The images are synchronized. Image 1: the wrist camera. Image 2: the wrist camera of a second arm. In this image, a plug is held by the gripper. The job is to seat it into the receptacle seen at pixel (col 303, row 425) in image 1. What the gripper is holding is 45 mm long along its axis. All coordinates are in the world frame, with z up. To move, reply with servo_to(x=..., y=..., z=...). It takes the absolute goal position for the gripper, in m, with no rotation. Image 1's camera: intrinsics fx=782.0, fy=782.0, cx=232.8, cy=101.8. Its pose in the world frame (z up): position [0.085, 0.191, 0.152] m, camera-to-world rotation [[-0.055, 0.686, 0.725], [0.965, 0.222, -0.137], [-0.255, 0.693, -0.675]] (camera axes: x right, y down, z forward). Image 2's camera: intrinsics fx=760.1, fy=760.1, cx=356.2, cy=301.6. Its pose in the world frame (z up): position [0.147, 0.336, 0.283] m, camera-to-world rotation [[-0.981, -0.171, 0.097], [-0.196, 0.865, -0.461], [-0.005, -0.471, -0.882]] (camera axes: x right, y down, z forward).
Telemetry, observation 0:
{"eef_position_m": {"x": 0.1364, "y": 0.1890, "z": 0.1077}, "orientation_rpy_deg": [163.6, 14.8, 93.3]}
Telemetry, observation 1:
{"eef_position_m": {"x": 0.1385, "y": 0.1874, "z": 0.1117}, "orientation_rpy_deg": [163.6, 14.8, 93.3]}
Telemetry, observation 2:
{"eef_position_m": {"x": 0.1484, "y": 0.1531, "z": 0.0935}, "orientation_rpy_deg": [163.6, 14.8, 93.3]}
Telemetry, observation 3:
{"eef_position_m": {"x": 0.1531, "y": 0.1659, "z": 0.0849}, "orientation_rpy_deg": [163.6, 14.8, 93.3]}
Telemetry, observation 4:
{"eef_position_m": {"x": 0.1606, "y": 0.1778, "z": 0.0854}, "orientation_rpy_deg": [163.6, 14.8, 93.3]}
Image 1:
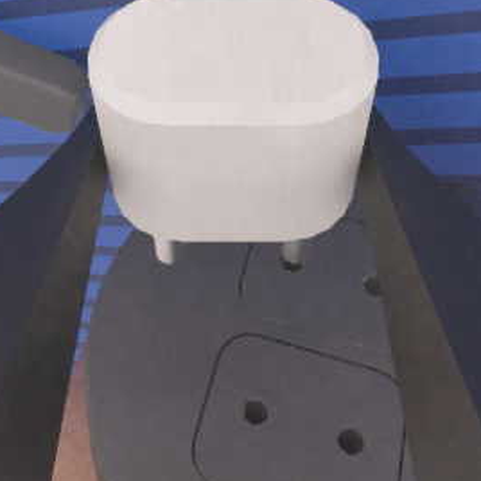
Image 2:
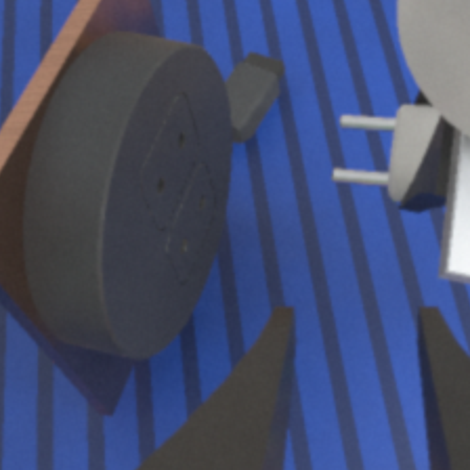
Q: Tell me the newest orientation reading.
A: [163.6, 14.8, 93.3]
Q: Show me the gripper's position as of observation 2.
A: {"x": 0.1484, "y": 0.1531, "z": 0.0935}
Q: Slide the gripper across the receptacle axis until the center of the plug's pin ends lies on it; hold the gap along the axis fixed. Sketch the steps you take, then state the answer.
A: Now at {"x": 0.1606, "y": 0.1778, "z": 0.0854}
Move by {"x": 0.0010, "y": 0.0198, "z": 0.0021}
x: 0.1606 + 0.0010 = 0.1616
y: 0.1778 + 0.0198 = 0.1976
z: 0.0854 + 0.0021 = 0.0875
Answer: servo_to(x=0.1616, y=0.1976, z=0.0875)
